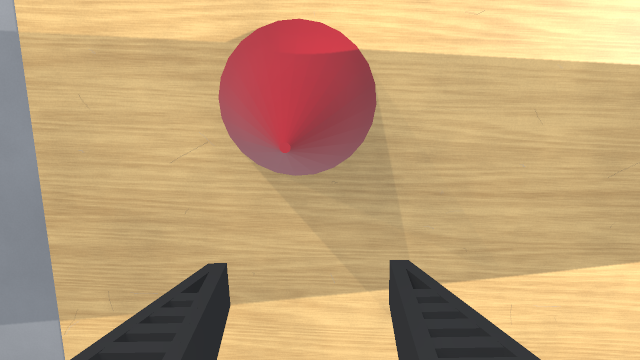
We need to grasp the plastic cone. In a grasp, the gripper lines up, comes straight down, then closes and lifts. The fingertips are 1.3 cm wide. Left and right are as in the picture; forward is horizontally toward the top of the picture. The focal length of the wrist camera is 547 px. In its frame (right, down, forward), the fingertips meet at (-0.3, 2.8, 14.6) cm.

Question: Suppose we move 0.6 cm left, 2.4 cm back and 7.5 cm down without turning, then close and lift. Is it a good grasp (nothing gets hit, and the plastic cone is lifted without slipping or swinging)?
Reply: No

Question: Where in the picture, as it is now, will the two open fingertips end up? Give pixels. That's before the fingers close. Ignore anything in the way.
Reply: (247, 245) and (352, 243)

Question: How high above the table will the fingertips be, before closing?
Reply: 6.1 cm

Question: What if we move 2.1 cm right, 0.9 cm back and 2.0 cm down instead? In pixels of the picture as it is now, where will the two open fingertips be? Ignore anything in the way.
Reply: (310, 277) and (450, 275)

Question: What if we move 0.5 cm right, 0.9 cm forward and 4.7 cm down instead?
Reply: (264, 192) and (390, 189)

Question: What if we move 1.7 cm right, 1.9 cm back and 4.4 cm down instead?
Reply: (298, 271) and (420, 269)

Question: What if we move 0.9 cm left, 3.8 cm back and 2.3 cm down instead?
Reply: (220, 351) and (350, 349)

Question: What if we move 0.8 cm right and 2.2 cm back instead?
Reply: (260, 353) and (414, 350)

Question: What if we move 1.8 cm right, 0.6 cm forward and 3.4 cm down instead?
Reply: (301, 216) and (435, 213)
